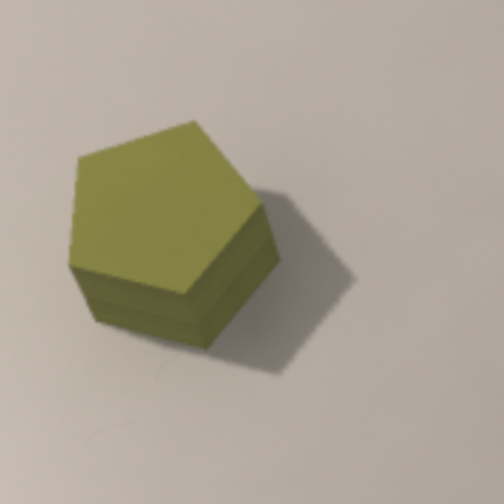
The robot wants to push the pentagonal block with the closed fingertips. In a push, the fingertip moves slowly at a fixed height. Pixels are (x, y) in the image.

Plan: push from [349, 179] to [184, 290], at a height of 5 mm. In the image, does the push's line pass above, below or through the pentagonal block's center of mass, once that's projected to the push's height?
Below it

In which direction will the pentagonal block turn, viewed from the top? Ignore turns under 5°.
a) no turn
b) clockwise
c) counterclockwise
b
